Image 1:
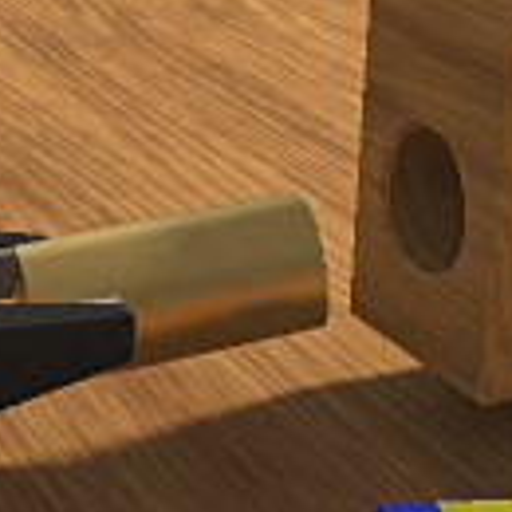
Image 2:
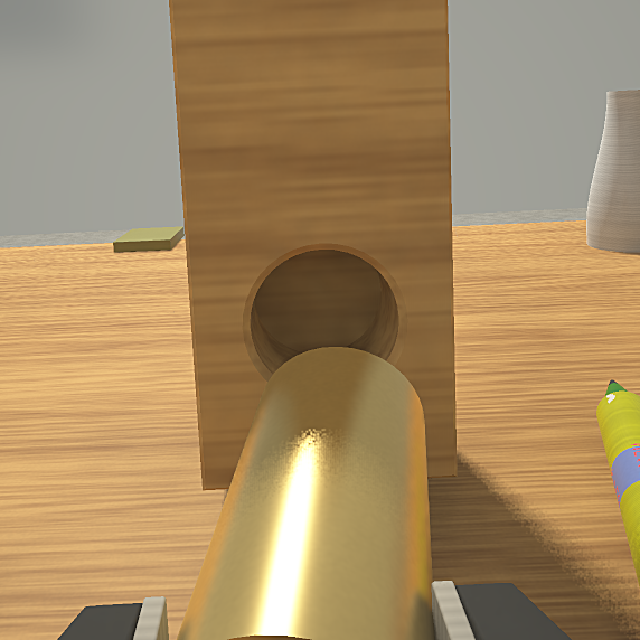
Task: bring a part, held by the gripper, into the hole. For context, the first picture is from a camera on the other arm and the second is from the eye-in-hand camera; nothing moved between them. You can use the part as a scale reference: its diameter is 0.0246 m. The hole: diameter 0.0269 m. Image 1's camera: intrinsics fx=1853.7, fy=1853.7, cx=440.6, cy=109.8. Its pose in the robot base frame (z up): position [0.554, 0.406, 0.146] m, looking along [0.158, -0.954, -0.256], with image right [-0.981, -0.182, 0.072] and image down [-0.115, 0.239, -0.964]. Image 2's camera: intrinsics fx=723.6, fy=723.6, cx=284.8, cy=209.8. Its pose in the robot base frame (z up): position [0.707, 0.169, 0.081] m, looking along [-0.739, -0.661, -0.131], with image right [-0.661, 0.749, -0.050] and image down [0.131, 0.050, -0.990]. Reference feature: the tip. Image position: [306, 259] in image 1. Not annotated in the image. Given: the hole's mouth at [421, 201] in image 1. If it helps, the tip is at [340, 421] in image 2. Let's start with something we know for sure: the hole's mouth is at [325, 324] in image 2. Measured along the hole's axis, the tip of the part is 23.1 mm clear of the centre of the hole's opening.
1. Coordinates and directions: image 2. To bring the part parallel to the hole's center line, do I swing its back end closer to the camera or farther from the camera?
Closer
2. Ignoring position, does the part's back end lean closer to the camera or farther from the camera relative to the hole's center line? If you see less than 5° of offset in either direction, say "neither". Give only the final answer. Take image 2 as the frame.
Farther
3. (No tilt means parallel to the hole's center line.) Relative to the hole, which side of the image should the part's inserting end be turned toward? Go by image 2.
Left
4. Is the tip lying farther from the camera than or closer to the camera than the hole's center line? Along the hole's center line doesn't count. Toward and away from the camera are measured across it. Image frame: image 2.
Farther
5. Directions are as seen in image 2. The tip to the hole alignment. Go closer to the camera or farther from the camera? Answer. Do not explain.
Closer
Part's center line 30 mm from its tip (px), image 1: [139, 294]
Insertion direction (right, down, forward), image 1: [0.85, -0.08, 0.52]
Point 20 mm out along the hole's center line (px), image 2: [334, 362]
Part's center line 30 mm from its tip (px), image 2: [317, 576]
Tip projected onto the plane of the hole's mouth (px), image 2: [328, 367]
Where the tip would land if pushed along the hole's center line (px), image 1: [419, 244]
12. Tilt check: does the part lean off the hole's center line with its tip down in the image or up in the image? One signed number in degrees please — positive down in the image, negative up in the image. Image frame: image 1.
-4
